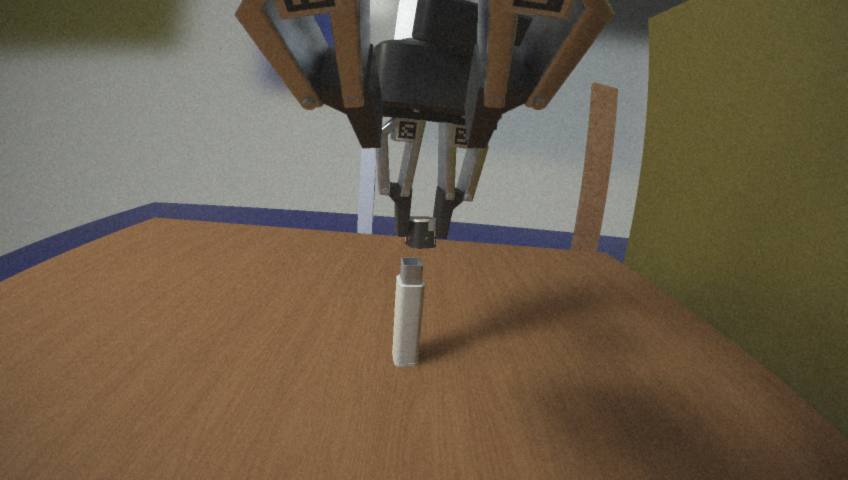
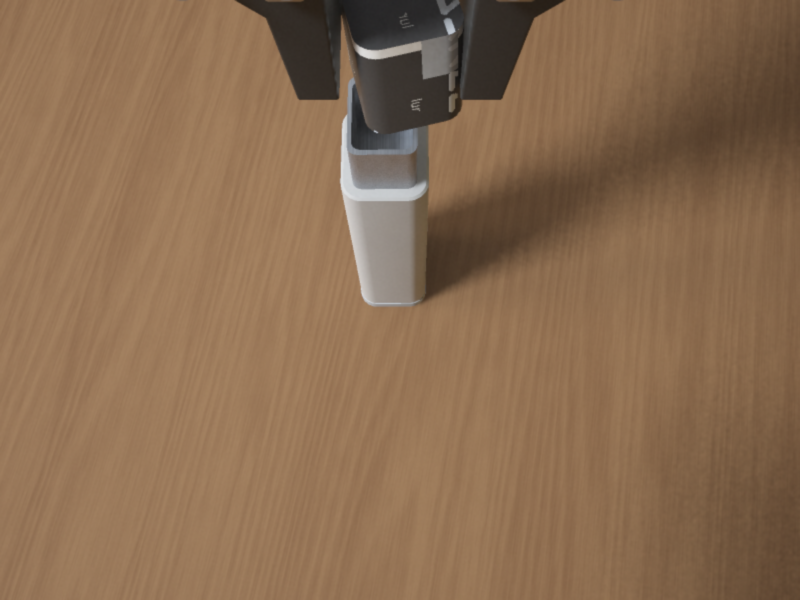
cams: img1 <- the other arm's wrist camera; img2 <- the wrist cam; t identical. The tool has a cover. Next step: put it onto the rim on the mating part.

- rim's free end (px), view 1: (412, 261)
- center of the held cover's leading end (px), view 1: (420, 245)
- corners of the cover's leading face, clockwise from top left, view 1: (402, 243), (424, 242), (437, 247), (414, 249)
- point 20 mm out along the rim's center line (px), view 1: (413, 237)
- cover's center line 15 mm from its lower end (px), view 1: (420, 227)
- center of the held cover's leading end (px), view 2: (404, 82)
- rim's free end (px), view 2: (382, 114)
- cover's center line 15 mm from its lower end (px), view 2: (400, 26)
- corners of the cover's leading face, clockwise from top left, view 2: (346, 49), (436, 29), (467, 117), (370, 139)
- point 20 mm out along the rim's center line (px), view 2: (377, 57)
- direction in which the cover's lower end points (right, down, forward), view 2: [0.06, 0.43, 0.90]
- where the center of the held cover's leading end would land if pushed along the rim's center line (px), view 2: (405, 120)
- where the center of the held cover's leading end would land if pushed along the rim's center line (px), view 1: (418, 262)

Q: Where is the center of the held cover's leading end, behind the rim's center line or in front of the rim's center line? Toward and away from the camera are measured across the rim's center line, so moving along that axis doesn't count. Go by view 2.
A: in front

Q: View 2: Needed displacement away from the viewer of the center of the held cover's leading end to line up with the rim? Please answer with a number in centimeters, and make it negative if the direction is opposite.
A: 0.19

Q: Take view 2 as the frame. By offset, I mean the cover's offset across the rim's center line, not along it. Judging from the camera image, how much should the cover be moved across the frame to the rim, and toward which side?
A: 5.1 mm toward the left

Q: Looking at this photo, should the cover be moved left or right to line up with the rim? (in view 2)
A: It should be moved left.

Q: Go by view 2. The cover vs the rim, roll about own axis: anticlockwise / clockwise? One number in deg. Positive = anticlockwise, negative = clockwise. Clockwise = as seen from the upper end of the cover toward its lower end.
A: 13

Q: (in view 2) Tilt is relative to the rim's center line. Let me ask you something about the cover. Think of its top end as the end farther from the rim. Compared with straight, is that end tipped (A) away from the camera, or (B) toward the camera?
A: A

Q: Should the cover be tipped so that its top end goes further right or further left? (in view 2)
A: right

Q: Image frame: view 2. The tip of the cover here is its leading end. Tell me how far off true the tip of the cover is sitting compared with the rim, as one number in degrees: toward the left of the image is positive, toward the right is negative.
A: -2°

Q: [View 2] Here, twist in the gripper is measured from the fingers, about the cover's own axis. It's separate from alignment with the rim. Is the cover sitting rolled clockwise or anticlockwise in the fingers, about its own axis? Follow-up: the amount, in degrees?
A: 13° anticlockwise
